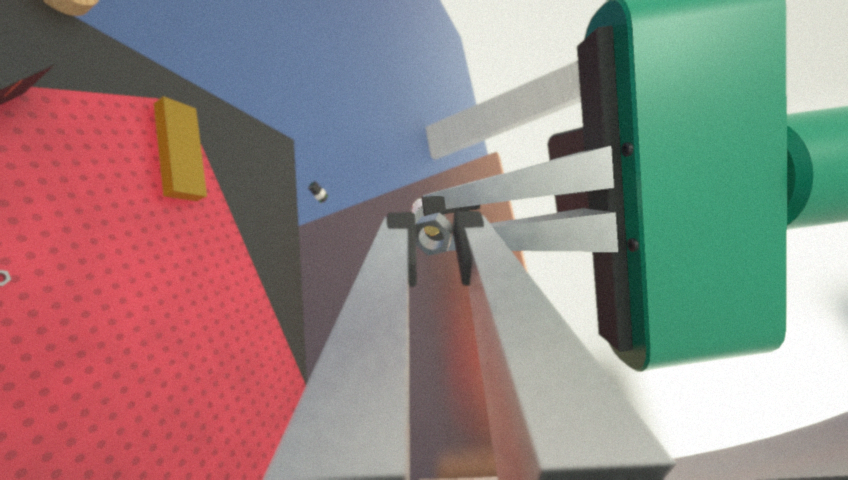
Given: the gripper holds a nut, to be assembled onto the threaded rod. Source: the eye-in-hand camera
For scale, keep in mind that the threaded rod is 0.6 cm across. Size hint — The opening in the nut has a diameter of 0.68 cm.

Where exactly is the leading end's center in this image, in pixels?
[435, 230]
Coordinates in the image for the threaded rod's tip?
[431, 227]
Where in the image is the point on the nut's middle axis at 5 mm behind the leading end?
[431, 237]
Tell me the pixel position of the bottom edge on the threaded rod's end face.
[431, 235]
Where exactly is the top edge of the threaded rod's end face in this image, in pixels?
[431, 218]
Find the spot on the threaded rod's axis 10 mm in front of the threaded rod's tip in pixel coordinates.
[433, 230]
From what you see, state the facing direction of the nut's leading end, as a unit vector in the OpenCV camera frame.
[0.25, -0.43, 0.87]
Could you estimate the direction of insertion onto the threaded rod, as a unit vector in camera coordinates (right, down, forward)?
[-0.04, -0.13, 0.99]
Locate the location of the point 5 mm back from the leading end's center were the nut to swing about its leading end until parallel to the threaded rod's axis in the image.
[437, 232]
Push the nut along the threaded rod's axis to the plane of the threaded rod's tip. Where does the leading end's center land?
[431, 222]
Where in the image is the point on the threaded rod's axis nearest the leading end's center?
[436, 236]
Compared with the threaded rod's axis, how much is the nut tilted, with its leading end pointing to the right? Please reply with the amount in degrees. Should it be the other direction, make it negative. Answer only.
17
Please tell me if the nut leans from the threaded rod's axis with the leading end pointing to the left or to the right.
right
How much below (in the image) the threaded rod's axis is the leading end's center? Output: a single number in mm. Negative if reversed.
-2
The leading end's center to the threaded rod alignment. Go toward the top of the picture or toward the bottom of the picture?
down
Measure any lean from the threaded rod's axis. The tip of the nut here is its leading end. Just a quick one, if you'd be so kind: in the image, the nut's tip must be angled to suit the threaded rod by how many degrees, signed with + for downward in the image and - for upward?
+18°
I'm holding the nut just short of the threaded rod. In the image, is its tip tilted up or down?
Up
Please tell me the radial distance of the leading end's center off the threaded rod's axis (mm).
2 mm
